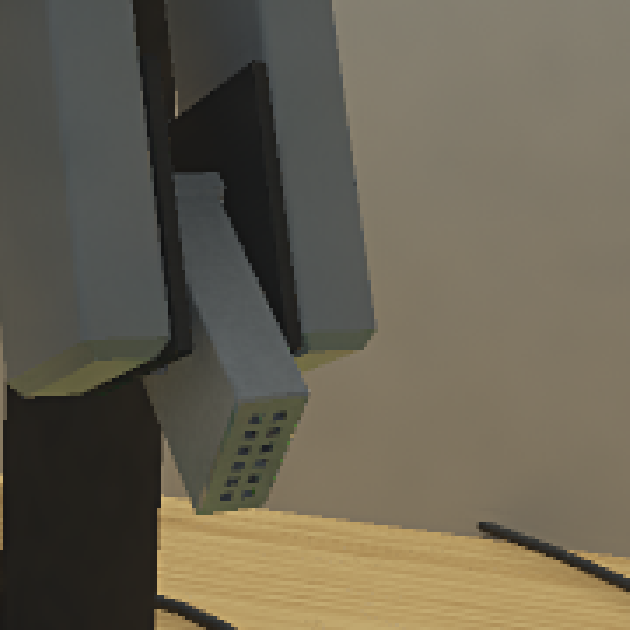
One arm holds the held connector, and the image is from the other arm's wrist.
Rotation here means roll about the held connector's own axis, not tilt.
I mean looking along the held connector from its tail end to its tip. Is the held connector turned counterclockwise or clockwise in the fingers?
clockwise
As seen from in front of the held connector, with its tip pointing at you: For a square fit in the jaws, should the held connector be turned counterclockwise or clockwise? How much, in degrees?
5° clockwise
